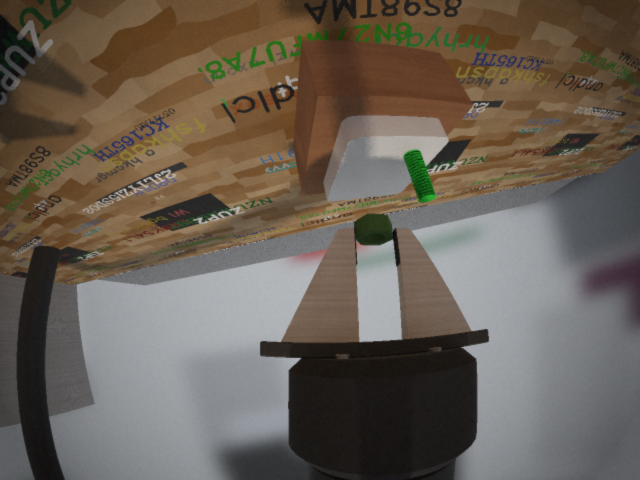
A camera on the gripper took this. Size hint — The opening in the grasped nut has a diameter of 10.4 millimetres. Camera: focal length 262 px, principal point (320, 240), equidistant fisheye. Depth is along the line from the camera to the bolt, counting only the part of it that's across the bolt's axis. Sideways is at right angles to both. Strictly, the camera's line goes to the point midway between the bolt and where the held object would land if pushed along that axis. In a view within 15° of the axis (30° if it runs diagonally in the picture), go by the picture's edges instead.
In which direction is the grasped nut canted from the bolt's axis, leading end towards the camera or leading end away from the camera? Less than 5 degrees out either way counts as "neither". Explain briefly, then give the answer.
If it were straight, the grasped nut would be seen about 76° from end-on
It's seen about 63° from end-on
Its back end leans 76 - 63 = 13° towards the camera, so its leading end points away from the camera
Answer: away

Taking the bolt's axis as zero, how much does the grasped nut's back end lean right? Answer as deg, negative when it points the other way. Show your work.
Leading end at (373, 221)
10 mm back along its center line: (374, 241)
If it were straight, that would be at (378, 242)
The difference has a component of 2.2 px left
At about 2.17 px/mm, that's 2.2 / 2.17 = 1.0 mm
Its back end leans asin(1.0 / 10) = 6° that way, so its leading end points right
Answer: -6

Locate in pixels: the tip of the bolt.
(427, 199)

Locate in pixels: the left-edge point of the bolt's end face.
(418, 201)

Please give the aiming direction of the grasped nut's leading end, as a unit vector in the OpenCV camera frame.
[0.00, -0.91, 0.41]

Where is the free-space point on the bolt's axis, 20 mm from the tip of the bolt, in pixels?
(439, 238)

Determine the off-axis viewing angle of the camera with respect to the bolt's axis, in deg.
74 degrees

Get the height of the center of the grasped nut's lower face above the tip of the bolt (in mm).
5.5 mm

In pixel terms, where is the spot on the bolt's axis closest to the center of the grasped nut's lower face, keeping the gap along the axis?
(430, 209)

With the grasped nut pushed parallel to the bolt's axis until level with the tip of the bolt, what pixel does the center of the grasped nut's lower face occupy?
(370, 211)
